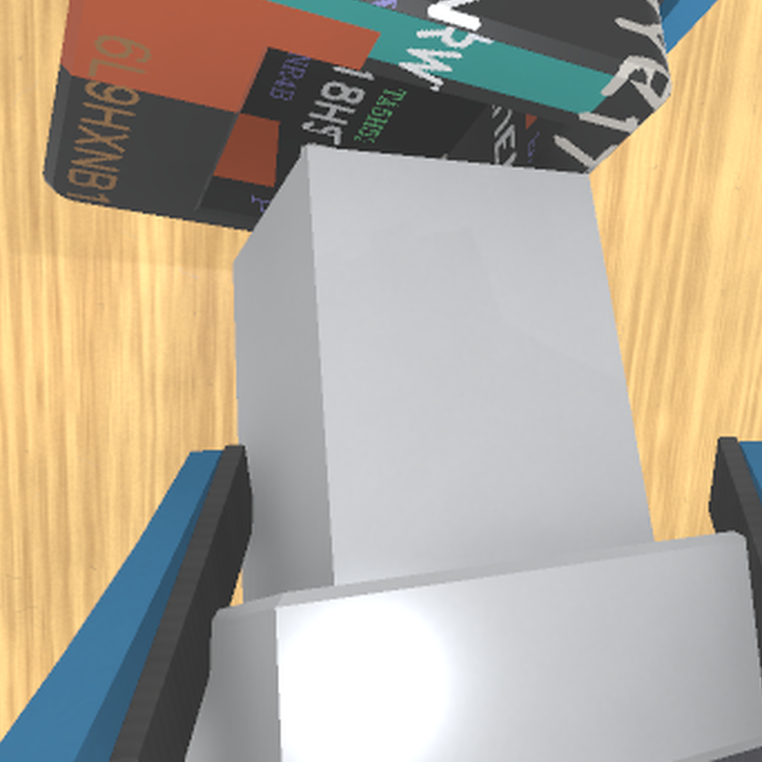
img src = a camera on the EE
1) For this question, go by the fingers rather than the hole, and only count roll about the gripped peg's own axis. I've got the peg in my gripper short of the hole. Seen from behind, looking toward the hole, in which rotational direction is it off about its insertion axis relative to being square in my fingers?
Clockwise

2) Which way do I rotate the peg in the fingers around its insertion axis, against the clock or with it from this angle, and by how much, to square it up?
Against the clock, 26°

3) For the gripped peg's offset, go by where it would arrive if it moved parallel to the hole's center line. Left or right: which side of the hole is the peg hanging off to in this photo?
right

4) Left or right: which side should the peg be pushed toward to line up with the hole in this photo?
left

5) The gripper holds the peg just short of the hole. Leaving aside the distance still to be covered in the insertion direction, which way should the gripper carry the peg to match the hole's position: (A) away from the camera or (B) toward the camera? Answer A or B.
B

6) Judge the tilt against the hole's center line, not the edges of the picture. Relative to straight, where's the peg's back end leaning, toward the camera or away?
It's leaning away from the camera.

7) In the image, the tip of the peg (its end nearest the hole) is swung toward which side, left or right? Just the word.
left

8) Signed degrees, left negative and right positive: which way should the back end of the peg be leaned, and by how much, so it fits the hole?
-5°
